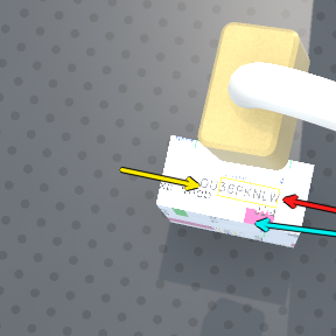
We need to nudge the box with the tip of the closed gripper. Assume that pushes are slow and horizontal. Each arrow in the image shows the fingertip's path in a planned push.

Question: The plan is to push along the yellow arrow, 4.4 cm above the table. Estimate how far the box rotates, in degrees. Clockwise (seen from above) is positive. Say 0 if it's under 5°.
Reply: 0
